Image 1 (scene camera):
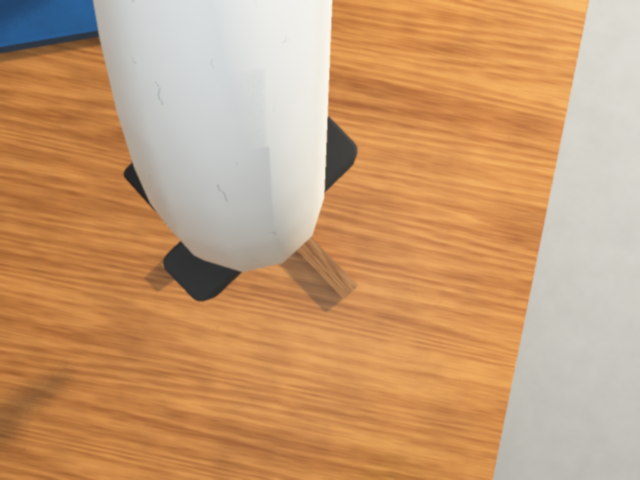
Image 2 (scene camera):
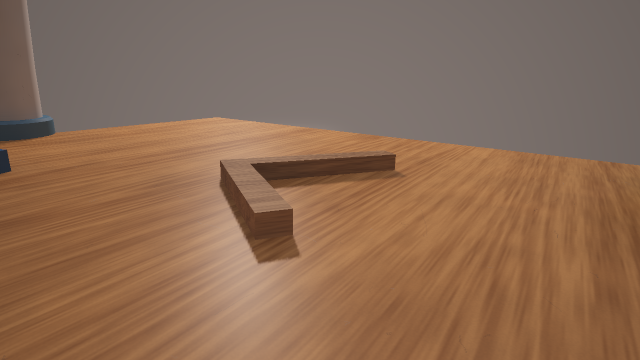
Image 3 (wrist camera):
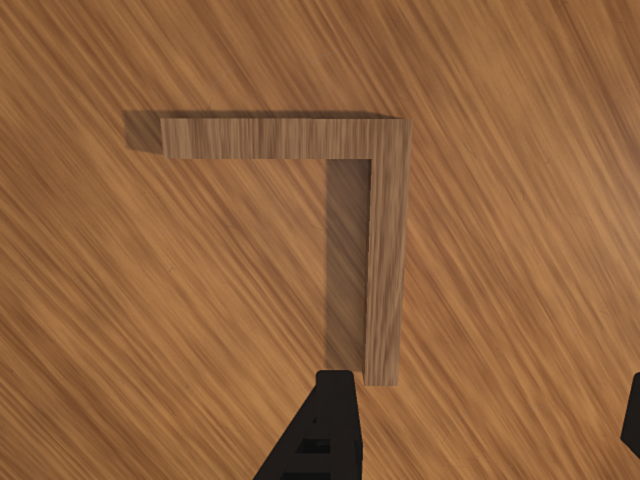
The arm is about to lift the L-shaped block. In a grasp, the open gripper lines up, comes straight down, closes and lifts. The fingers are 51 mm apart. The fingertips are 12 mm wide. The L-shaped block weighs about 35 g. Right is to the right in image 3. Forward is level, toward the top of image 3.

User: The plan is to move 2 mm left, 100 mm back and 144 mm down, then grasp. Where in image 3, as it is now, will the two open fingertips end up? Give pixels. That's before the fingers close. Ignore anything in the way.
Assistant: (328, 400) and (418, 400)

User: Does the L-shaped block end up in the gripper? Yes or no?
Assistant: No

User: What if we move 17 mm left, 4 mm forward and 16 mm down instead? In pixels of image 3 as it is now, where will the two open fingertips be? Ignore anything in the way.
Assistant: (270, 343) and (502, 344)

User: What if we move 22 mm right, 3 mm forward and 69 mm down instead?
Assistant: (402, 268) and (553, 269)

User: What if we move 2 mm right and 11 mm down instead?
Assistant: (358, 374) and (600, 375)

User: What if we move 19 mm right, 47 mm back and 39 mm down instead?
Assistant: (403, 457) and (572, 458)

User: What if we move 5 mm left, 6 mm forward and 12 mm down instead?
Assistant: (323, 345) and (565, 346)
